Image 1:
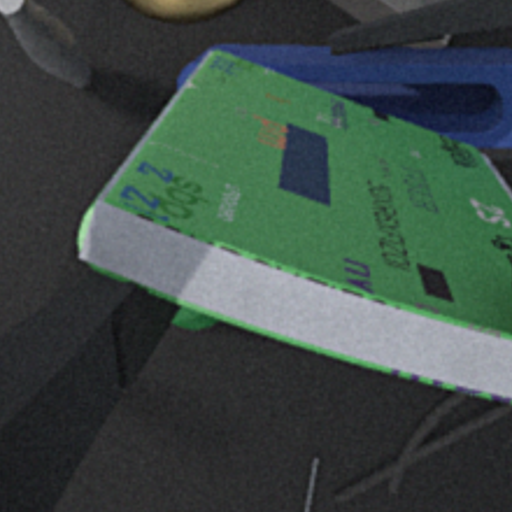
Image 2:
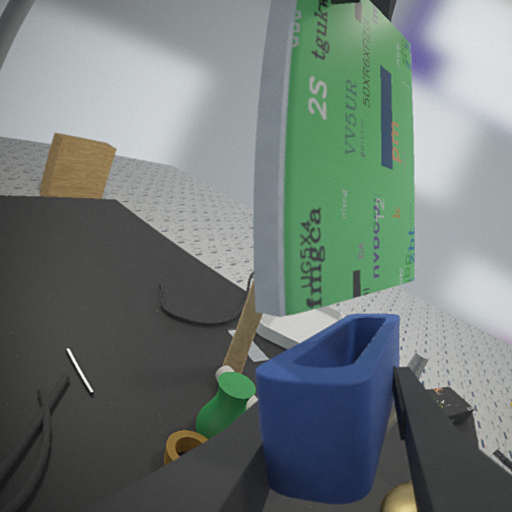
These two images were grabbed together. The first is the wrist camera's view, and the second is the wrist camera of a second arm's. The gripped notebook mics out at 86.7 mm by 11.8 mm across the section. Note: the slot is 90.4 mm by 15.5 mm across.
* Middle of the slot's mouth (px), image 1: (356, 108)
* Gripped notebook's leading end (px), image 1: (342, 119)
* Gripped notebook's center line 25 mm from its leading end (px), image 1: (345, 144)
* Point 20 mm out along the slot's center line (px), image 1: (352, 127)
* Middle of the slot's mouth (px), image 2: (353, 332)
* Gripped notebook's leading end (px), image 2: (356, 292)
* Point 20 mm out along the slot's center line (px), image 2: (353, 276)
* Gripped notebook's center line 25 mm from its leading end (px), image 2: (356, 223)
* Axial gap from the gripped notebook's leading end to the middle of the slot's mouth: 14.3 mm
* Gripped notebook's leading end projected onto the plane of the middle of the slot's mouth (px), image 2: (356, 330)
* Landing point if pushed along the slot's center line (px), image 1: (346, 106)
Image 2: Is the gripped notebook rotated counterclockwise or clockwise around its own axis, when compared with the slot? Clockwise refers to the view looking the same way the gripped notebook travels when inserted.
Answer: Clockwise
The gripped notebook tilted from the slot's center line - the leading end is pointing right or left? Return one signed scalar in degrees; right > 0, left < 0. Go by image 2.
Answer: 0
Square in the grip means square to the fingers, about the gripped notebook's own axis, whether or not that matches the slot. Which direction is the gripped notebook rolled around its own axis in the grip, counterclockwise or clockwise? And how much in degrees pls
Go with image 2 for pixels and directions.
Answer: 22° clockwise
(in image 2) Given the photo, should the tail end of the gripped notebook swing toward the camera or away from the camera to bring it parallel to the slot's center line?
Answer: Away
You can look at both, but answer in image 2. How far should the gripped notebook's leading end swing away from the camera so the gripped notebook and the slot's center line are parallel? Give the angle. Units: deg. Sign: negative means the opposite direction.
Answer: -6
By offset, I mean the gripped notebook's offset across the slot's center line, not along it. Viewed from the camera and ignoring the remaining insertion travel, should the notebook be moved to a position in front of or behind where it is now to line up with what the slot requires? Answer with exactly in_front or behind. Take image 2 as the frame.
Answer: in_front
